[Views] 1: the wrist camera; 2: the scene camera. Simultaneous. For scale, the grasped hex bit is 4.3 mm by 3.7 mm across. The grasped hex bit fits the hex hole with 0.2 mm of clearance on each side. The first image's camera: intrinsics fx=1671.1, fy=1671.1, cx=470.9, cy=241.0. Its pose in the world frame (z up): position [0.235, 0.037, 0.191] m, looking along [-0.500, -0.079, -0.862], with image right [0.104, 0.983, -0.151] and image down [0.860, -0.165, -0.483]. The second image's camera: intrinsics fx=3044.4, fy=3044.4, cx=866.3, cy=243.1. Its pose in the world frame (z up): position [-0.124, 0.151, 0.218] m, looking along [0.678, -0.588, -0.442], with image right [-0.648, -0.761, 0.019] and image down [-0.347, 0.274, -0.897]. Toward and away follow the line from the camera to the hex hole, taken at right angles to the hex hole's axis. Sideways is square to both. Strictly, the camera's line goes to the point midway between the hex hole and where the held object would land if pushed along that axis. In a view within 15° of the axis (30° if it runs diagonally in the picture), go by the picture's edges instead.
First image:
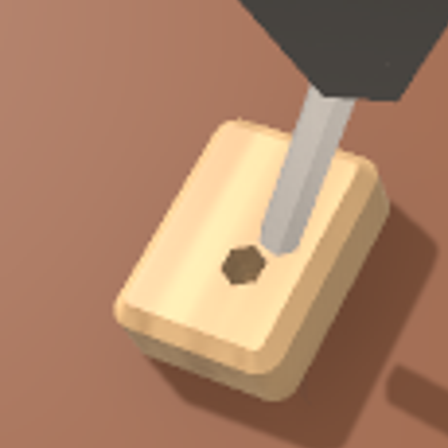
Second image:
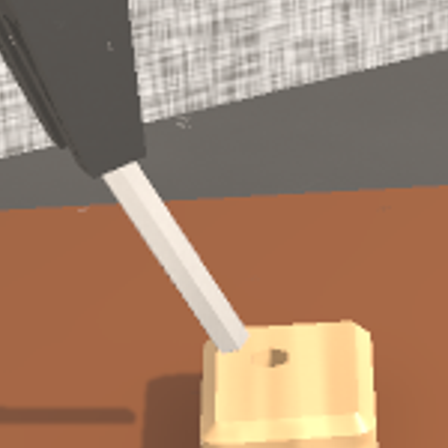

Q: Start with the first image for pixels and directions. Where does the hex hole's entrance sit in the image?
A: (243, 265)
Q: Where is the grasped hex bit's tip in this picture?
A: (278, 239)
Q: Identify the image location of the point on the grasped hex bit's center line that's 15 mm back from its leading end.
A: (311, 150)
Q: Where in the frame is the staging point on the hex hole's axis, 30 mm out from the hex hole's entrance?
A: (147, 96)
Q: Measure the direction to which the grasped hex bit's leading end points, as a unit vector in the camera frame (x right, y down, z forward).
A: [-0.29, 0.53, 0.80]
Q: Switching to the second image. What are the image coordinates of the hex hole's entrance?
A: (270, 358)
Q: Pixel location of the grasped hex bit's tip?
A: (233, 341)
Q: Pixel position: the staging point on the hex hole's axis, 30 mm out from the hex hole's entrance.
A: (251, 118)
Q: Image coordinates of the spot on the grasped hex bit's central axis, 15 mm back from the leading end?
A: (173, 252)
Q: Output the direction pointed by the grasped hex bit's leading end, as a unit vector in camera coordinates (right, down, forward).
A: [0.30, 0.68, 0.67]
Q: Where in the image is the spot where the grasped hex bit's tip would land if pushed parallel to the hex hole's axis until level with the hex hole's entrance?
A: (235, 369)
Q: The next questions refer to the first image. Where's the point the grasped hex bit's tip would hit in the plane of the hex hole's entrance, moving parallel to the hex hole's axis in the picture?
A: (287, 257)
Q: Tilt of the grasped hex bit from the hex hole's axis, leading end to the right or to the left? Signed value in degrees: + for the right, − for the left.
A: -24.4
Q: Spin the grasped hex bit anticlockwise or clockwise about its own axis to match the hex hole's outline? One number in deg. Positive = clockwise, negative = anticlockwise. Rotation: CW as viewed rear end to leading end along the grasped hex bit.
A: 21.5
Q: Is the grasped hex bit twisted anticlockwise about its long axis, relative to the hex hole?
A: Yes
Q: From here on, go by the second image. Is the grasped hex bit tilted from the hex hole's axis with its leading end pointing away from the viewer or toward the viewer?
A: Away
